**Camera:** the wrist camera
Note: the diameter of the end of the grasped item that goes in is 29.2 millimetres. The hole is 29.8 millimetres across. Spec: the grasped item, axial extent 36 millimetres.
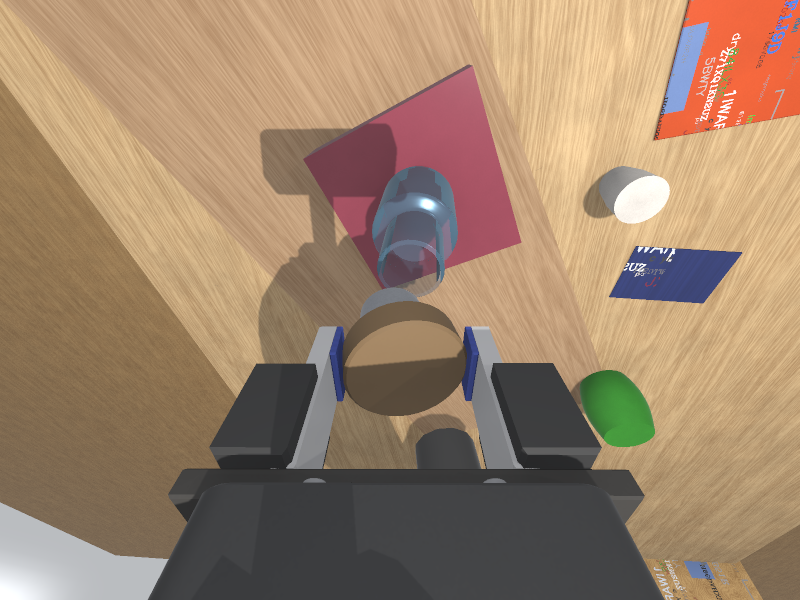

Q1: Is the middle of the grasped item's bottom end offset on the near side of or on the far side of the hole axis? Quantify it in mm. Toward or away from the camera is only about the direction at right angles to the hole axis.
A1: Near side, 0.9 mm

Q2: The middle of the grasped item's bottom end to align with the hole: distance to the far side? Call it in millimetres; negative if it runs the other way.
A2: 0.9
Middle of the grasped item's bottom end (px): (391, 314)
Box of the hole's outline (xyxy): [381, 244, 440, 294]
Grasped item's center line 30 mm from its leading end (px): (404, 363)
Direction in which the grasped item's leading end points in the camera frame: [-0.17, -0.52, 0.84]

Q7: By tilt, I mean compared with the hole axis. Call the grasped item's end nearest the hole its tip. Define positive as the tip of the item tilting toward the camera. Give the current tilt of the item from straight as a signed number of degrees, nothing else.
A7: -8

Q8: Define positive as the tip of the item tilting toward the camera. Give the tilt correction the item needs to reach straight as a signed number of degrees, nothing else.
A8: 8
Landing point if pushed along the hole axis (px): (398, 267)

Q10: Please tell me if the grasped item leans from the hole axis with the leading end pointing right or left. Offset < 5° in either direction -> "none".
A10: Left

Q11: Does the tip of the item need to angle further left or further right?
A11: Further right
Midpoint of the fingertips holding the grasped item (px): (403, 350)
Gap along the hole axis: 36.6 mm
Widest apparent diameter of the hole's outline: 59 px
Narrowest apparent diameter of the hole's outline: 50 px
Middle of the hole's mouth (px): (410, 270)
